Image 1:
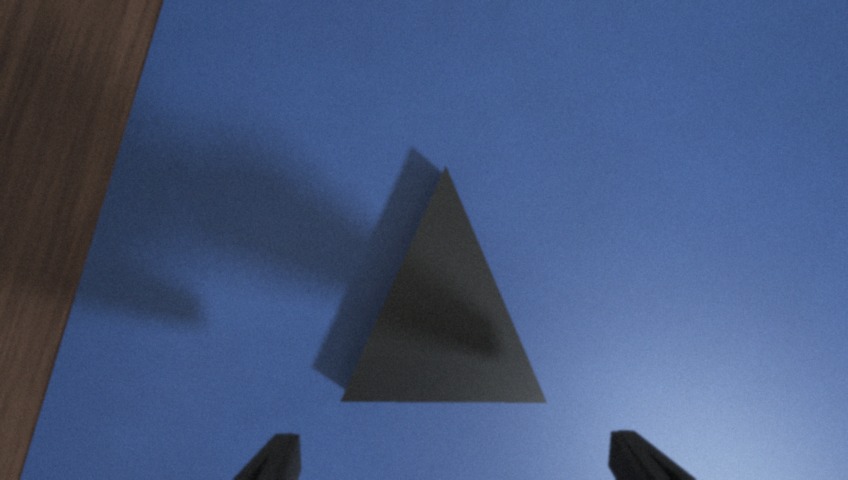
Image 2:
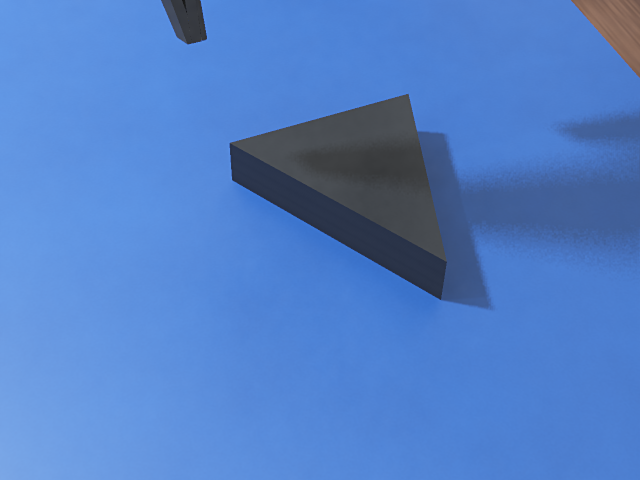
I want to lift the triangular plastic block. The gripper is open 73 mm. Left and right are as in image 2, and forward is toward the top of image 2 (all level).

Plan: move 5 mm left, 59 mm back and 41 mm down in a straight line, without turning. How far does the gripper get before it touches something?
About 63 mm
